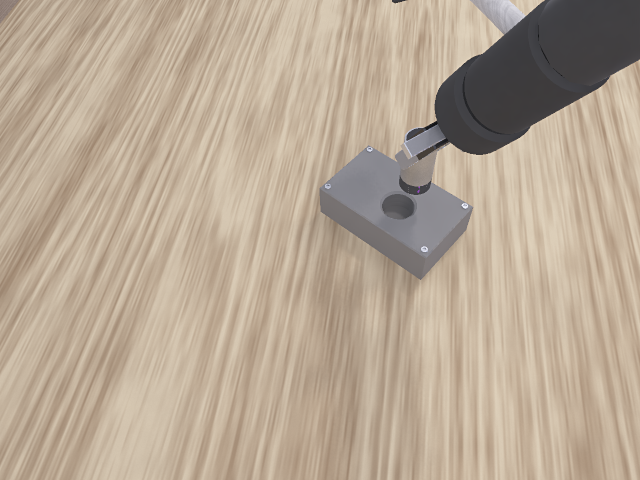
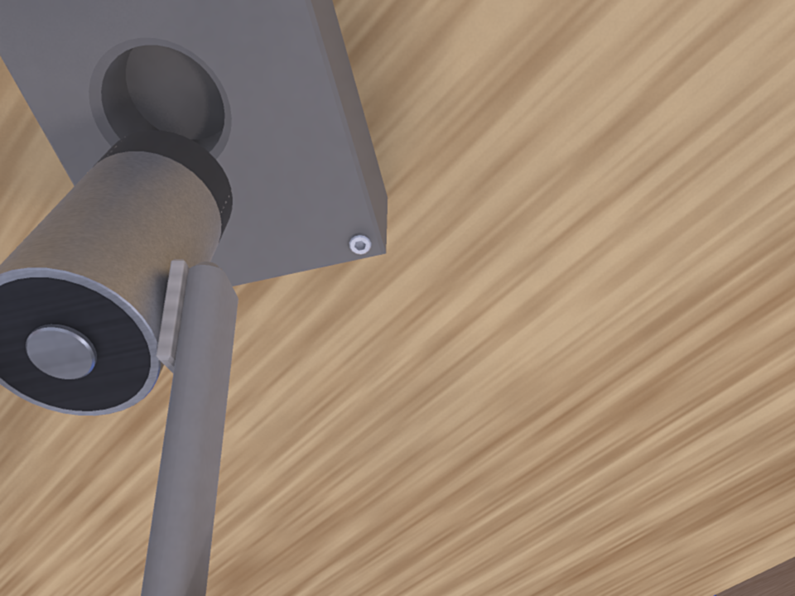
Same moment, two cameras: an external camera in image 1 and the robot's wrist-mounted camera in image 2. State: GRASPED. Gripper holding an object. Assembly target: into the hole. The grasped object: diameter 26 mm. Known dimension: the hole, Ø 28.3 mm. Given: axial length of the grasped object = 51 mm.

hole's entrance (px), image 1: [398, 205]
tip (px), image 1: [414, 183]
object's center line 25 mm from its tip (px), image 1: [418, 162]
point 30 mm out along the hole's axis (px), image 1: [401, 182]
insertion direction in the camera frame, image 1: [0.03, 0.58, 0.82]
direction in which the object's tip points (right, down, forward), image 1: [0.03, 0.58, 0.82]
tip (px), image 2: [167, 192]
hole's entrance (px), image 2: [161, 110]
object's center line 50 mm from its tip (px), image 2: [63, 349]
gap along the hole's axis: 29 mm
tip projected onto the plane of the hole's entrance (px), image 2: [203, 138]
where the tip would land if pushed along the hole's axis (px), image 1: [411, 205]
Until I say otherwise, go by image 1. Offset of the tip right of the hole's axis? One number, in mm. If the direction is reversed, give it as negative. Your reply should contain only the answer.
11
